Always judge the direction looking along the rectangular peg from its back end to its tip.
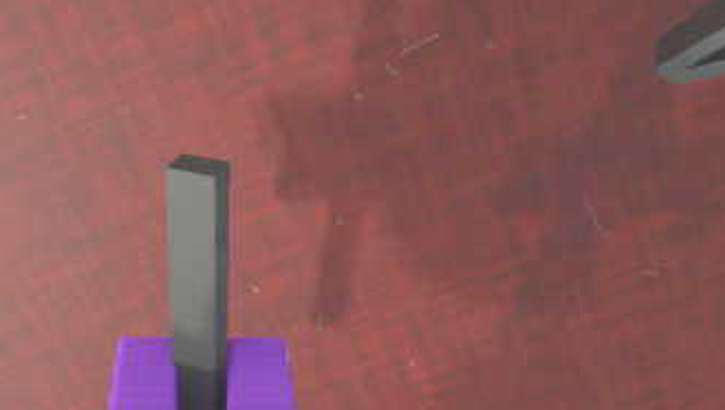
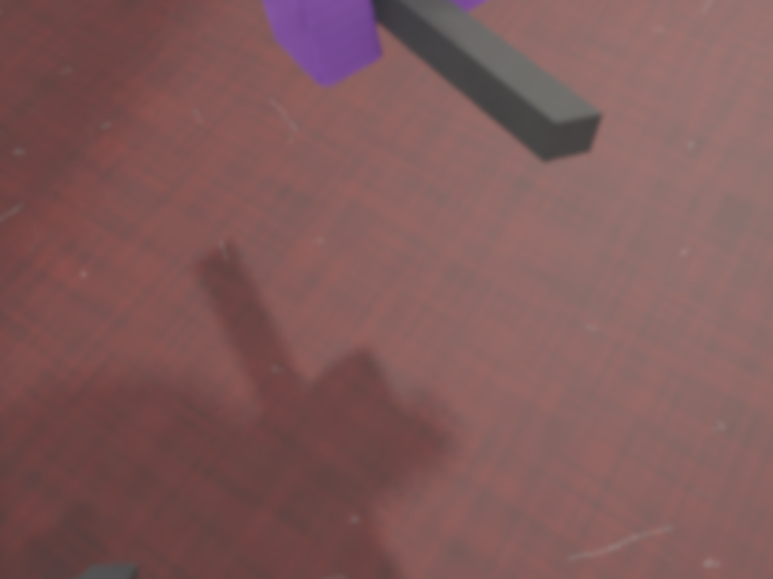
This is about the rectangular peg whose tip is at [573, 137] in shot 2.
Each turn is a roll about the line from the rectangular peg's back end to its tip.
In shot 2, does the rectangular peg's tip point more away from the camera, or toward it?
toward
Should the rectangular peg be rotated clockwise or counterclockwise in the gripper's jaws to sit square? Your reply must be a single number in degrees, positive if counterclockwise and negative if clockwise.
-24
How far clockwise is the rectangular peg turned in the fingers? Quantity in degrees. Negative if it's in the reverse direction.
-24
